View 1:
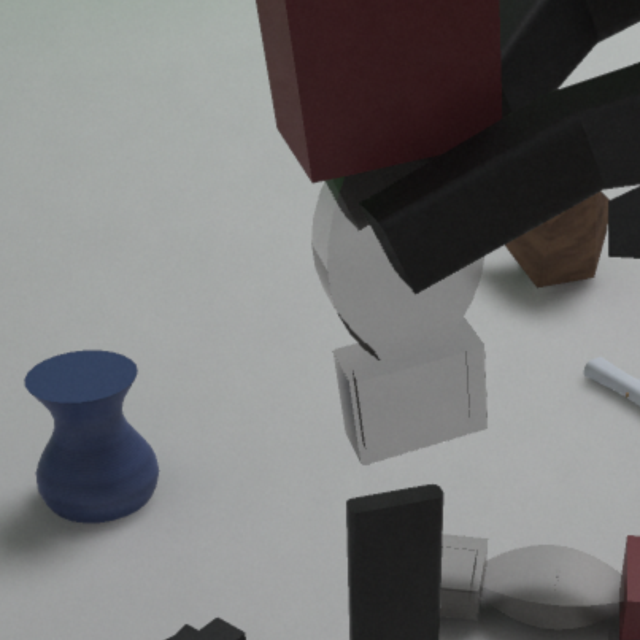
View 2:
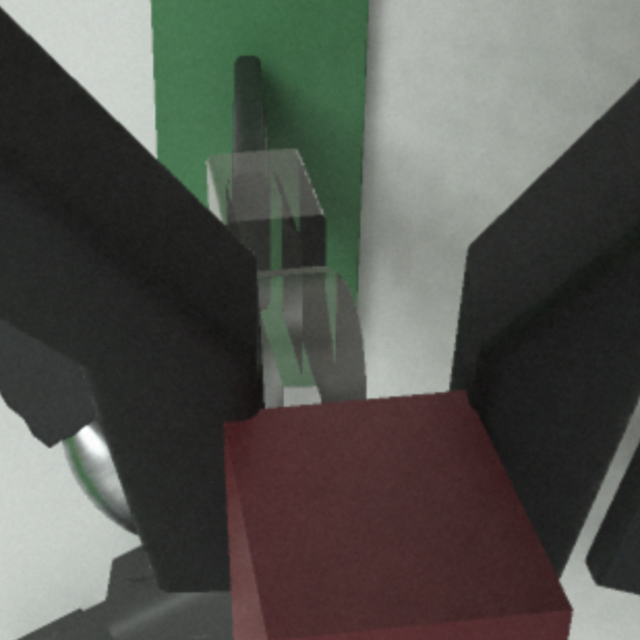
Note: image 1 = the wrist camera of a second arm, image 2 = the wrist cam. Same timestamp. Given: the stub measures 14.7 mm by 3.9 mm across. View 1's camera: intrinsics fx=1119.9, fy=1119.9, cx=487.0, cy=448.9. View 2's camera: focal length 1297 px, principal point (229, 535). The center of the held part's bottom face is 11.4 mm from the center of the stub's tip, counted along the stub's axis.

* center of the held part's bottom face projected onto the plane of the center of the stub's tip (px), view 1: (415, 495)
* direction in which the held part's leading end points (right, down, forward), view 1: [0.03, 0.75, 0.67]
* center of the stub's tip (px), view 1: (395, 498)
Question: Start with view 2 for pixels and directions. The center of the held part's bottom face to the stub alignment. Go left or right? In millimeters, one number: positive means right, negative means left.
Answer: -0.4
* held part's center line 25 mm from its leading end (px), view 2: (294, 386)
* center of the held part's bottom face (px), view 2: (255, 249)
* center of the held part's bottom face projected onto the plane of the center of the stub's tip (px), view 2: (253, 214)
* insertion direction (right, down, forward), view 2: [0.01, -0.50, 0.86]
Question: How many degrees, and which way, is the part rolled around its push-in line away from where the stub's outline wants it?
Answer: 2° counterclockwise.
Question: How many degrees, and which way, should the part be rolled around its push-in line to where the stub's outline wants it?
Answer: 2° clockwise.
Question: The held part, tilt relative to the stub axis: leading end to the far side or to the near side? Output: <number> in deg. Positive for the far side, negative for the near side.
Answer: -8
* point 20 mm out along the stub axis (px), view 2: (253, 313)
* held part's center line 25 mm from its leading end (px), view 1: (402, 284)
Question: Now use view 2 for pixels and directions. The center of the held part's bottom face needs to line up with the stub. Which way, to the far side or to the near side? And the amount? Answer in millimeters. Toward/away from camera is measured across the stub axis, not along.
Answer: far side, 3.1 mm
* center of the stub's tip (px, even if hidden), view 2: (251, 244)
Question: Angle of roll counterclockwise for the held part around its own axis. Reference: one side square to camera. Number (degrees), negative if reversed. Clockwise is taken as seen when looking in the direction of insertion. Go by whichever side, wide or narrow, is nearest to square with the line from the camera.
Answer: -13
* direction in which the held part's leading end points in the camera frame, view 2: [-0.11, -0.61, 0.79]
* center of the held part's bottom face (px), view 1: (416, 431)
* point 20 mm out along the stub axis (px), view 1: (395, 381)
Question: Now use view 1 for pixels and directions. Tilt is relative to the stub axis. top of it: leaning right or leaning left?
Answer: left
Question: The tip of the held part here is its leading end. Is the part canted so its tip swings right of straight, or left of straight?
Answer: Right
